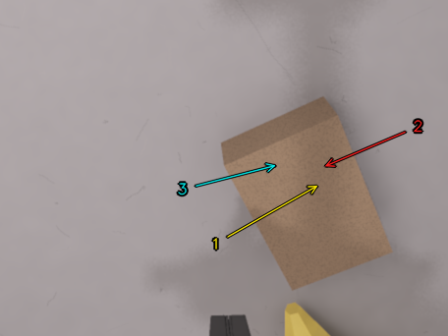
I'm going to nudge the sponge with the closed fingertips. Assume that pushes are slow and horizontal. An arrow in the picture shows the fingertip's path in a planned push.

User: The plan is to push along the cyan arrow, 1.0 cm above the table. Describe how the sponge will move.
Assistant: It slides, and turns clockwise by about 25° (seen from above).
